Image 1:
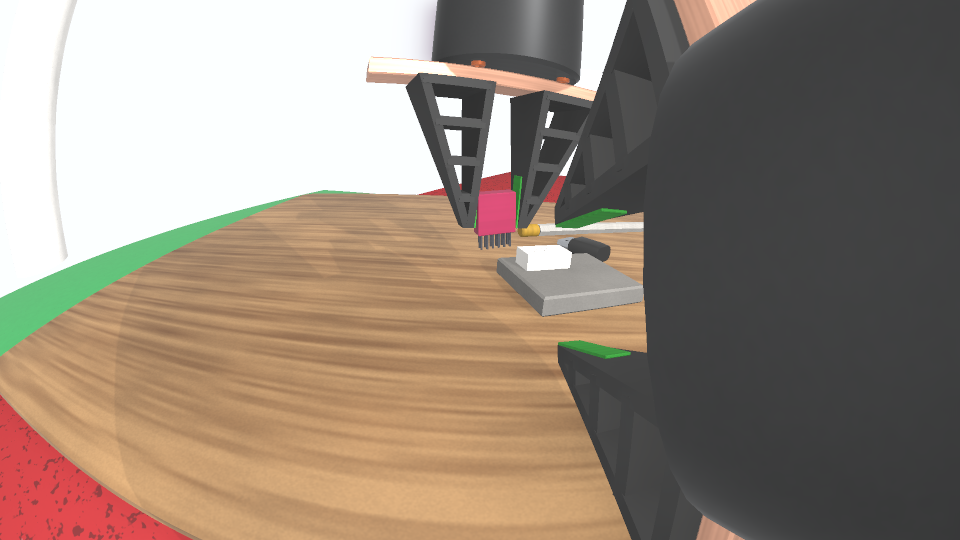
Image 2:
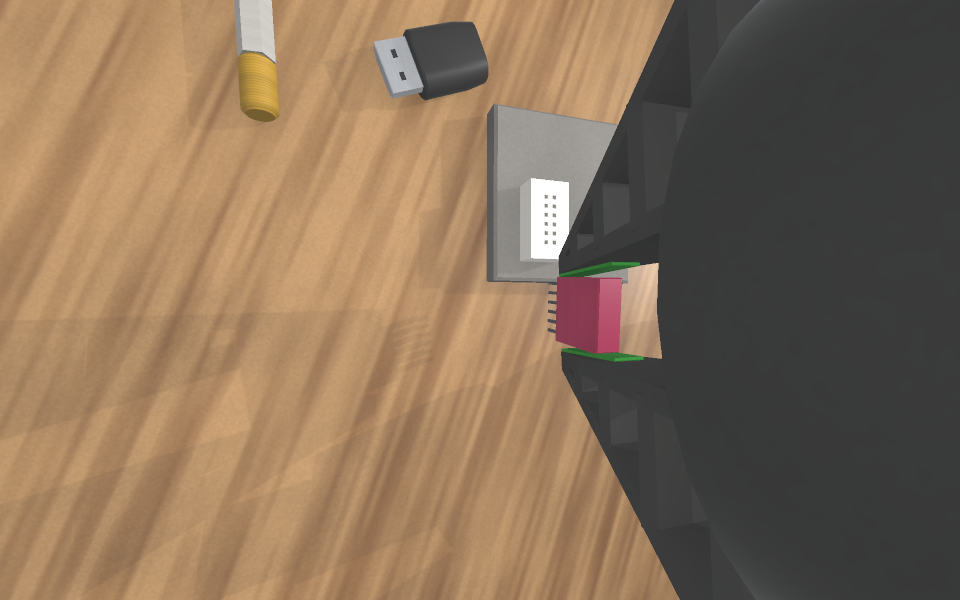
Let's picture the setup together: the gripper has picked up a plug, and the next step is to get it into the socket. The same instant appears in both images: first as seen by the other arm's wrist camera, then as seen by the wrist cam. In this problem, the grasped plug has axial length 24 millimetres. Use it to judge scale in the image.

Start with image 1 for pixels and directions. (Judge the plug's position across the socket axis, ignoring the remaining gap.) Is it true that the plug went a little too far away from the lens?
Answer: No
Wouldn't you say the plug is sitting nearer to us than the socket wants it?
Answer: Yes
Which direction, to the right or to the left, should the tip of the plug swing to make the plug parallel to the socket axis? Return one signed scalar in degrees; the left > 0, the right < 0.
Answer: +3.3
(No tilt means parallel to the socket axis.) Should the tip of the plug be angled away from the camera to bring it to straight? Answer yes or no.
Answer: no
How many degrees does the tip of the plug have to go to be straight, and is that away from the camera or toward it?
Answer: 3.7°, toward the camera
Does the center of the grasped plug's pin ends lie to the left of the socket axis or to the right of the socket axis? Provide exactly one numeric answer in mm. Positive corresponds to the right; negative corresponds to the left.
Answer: -22
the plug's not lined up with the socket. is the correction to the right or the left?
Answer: to the right
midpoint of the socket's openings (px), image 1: x=544, y=249
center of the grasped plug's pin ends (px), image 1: x=494, y=246
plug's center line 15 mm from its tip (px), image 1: x=494, y=212
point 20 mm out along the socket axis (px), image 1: x=549, y=205
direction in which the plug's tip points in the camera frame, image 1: [0.01, 0.91, 0.41]
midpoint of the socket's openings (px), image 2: x=550, y=219
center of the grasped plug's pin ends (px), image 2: x=553, y=306
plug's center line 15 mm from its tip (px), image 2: x=585, y=311
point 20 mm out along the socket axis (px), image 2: x=591, y=200
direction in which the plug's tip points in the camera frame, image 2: [-0.32, -0.07, 0.95]
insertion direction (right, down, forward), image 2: [-0.29, 0.01, 0.96]
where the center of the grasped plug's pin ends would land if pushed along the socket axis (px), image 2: x=549, y=306
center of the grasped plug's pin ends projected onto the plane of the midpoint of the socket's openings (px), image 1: x=494, y=251
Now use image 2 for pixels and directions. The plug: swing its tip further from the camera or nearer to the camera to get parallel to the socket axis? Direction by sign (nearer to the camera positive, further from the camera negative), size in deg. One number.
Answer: -0.7
